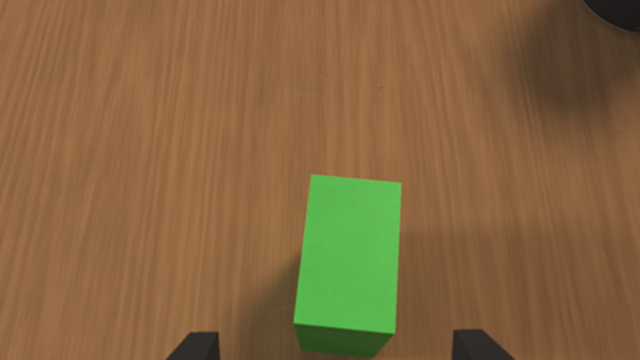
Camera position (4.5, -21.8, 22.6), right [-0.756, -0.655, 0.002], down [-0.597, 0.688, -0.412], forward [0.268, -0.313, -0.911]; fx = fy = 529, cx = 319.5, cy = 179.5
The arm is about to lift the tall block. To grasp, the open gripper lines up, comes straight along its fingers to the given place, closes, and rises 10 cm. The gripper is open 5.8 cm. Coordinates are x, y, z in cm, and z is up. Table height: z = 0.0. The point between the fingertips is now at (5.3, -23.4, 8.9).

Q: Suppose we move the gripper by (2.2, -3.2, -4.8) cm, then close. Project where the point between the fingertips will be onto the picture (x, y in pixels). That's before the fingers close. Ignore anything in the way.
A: (342, 251)

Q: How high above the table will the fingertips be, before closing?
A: 4.1 cm

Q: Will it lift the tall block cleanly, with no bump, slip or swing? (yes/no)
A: yes
